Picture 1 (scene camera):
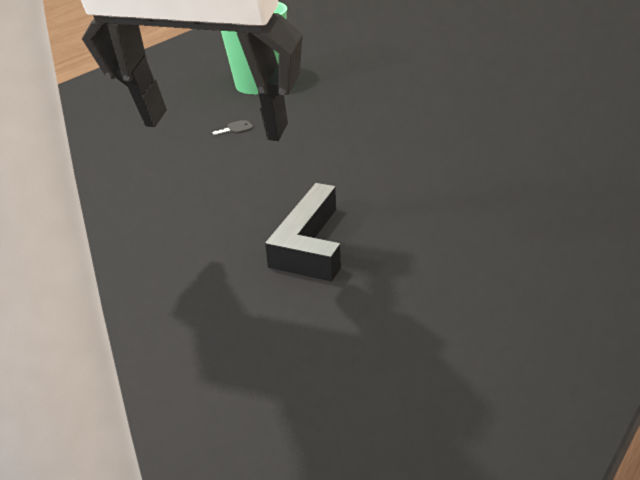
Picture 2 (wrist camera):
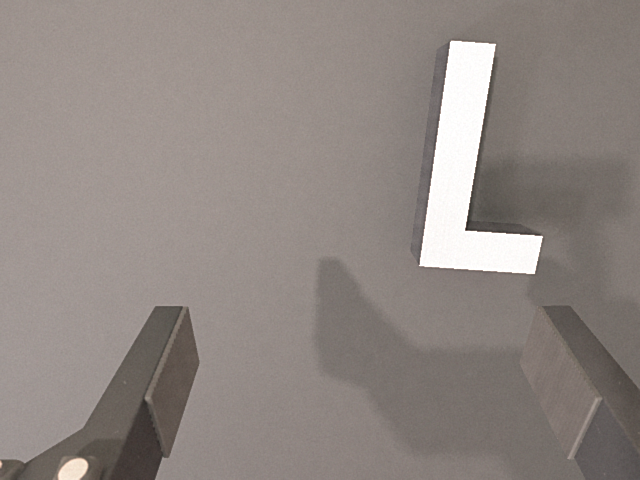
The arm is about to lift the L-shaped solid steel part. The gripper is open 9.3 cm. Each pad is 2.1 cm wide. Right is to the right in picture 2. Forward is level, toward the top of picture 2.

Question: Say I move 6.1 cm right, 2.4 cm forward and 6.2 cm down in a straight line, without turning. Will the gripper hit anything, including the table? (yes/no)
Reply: no
